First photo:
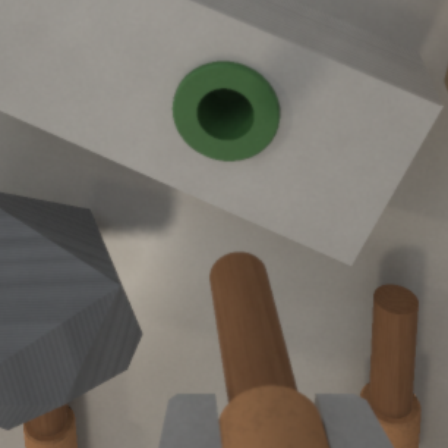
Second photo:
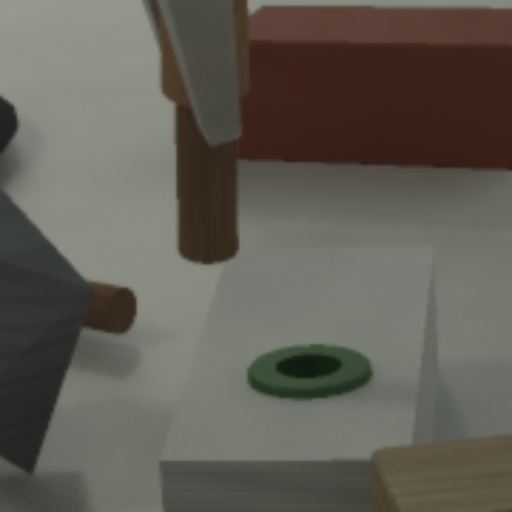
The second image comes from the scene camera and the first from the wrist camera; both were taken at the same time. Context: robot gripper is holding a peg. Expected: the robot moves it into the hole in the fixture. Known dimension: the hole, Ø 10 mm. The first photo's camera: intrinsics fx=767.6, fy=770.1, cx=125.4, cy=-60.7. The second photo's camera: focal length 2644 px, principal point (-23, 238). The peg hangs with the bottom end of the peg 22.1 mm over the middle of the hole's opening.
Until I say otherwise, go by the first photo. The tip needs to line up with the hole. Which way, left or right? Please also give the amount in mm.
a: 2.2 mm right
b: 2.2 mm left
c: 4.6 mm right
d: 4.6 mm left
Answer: d
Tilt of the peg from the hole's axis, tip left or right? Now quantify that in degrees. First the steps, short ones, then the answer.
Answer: Tip at (238, 276)
20 mm back along its center line: (260, 384)
If it were straight, that would be at (230, 382)
The difference has a component of 30.1 px right
At about 8.07 px/mm, that's 30.1 / 8.07 = 3.7 mm
Its back end leans asin(3.7 / 20) = 11° that way, so its tip points left
=> left, 11°
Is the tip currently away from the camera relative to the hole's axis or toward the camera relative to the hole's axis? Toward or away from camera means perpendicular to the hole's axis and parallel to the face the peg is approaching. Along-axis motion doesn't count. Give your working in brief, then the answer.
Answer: The first photo: tip at (238, 276), hole at (225, 114)
The second photo: tip at (208, 249), hole at (308, 366)
Let g be the gap along the axis, d the offset away from the first photo's camera, and s the offset to the right in the first photo
s ≈ 4.6 mm
In the first photo it looks 23.4 mm out along the axis: 0.47 g + 0.88 d - 0.03 s = 23.4
In the second photo it looks 17.8 mm out along the axis: 0.93 g - 0.07 d - 0.35 s = 17.8
Solving: g = 22.0 mm, d = 15.0 mm
=> away
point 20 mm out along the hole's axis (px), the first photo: (216, 178)
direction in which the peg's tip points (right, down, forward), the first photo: [0.00, -0.26, 0.96]
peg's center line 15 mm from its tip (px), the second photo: (206, 158)
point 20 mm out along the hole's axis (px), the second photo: (301, 241)
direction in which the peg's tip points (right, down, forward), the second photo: [0.06, 0.88, 0.48]
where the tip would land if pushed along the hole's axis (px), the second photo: (218, 389)
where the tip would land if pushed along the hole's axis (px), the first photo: (244, 193)
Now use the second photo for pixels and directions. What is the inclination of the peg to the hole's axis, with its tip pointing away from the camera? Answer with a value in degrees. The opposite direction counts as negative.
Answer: 10
